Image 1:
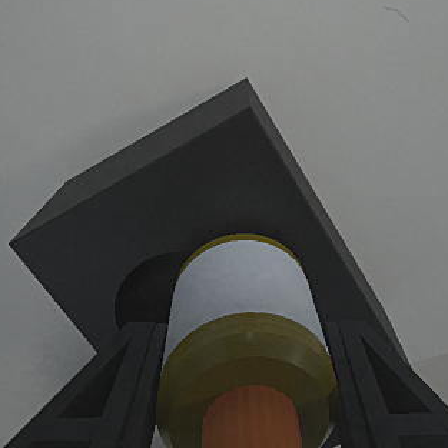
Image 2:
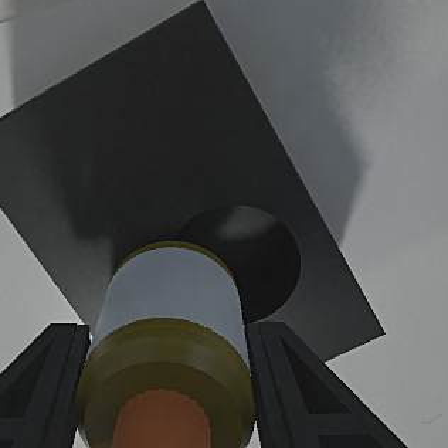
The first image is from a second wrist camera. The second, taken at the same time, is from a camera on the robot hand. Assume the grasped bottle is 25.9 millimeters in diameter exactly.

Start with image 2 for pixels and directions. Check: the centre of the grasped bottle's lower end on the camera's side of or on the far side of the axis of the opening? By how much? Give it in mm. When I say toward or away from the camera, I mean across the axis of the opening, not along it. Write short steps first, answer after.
Image 2: leading end at (173, 293), opening at (233, 267)
Image 1: leading end at (241, 287), opening at (182, 311)
Let g be the gap along the axis, d the offset away from image 2's camera, and s the offset to the right in image 2
s ≈ -12.3 mm
In image 2 it looks 2.9 mm out along the axis: 0.55 g + 0.83 d + 0.1 s = 2.9
In image 1 it looks -5.7 mm out along the axis: 0.63 g - 0.75 d + 0.21 s = -5.7
Solving: g = 0.5 mm, d = 4.6 mm
=> Far side, 4.6 mm
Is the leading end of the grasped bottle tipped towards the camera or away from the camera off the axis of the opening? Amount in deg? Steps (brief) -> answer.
Leading end at (173, 293)
30 mm back along its center line: (162, 433)
If it were straight, that would be at (170, 434)
The difference has a component of 1.5 px towards the camera
At about 5.93 px/mm, that's 1.5 / 5.93 = 0.3 mm
Its back end leans asin(0.3 / 30) = 1° that way, so its leading end points away from the camera
=> Away, 1°
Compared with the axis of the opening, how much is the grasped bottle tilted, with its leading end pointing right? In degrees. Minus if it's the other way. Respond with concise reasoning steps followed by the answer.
Leading end at (173, 293)
30 mm back along its center line: (162, 433)
If it were straight, that would be at (170, 434)
The difference has a component of 7.4 px left
At about 7.33 px/mm, that's 7.4 / 7.33 = 1.0 mm
Its back end leans asin(1.0 / 30) = 2° that way, so its leading end points right
=> +2
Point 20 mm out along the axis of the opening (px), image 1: (167, 397)
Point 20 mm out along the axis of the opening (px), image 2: (247, 341)
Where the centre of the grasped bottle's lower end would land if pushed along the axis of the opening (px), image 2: (173, 292)
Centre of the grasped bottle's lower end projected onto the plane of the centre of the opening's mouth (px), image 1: (241, 285)
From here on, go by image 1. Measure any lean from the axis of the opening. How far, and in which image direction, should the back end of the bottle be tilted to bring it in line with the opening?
2° to the left
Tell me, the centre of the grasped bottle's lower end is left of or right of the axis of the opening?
Right
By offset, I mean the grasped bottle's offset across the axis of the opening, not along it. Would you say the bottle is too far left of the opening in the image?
No
